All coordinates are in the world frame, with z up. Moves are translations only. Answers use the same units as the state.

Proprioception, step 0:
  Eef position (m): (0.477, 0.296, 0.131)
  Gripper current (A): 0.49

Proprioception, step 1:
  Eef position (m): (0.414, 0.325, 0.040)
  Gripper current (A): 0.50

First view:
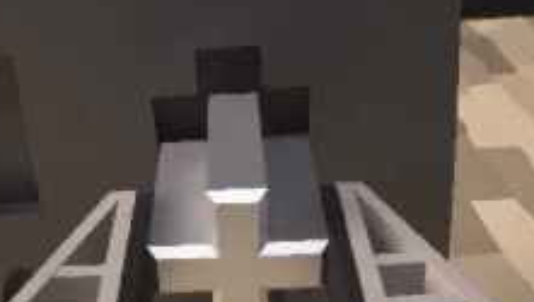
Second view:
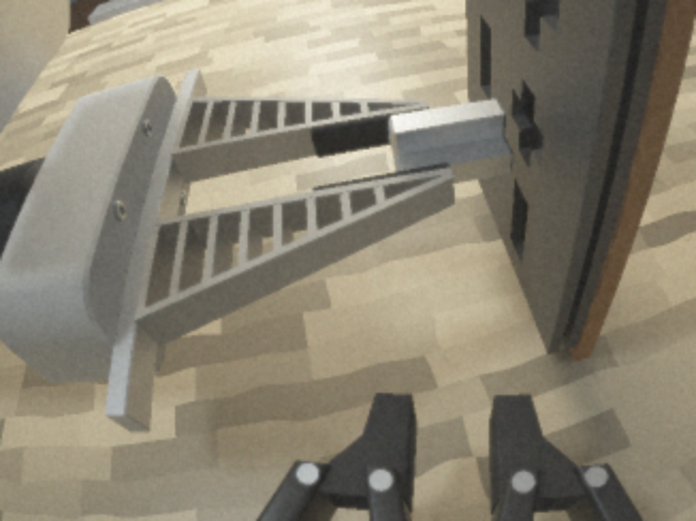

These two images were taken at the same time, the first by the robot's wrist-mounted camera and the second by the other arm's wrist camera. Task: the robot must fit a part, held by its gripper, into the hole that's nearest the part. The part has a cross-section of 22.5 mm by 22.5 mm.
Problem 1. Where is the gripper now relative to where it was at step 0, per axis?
(-0.063, 0.029, -0.091)
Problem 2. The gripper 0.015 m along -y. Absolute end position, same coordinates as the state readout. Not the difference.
(0.414, 0.310, 0.040)
